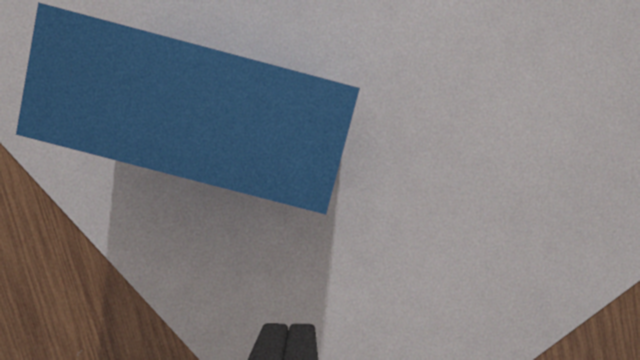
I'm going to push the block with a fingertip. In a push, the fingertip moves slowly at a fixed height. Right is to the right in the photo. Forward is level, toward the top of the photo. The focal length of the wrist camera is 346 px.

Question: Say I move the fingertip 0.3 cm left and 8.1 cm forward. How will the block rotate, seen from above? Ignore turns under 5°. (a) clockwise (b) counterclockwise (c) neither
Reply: b

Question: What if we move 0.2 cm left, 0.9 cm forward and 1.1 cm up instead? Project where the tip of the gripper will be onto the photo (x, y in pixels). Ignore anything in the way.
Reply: (276, 343)

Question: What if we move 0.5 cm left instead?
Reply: (273, 349)
